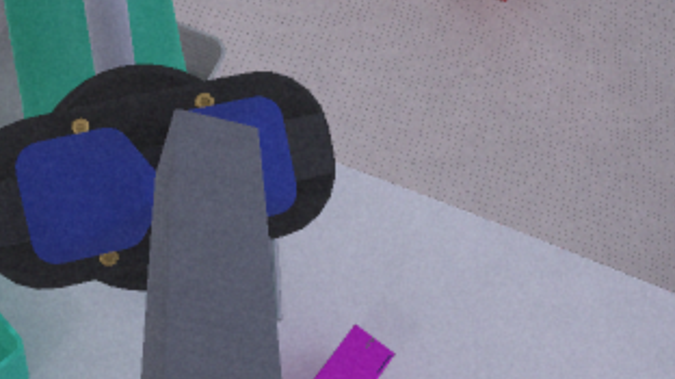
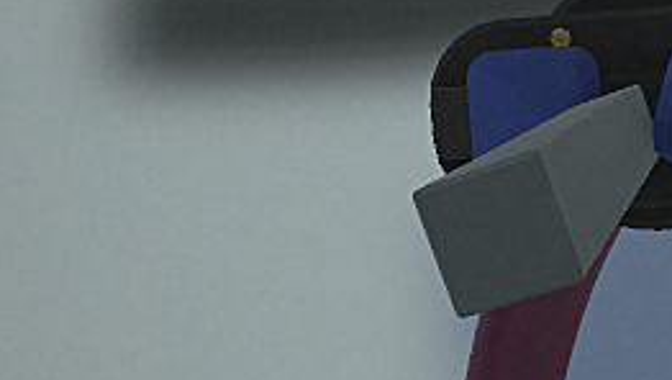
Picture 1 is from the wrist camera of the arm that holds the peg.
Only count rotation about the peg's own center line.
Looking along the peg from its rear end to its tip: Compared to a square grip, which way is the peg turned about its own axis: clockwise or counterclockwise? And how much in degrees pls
16° clockwise

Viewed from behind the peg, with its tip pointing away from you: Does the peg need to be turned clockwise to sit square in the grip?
no

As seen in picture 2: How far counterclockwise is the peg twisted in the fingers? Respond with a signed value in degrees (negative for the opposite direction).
16

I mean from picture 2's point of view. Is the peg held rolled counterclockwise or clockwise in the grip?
counterclockwise
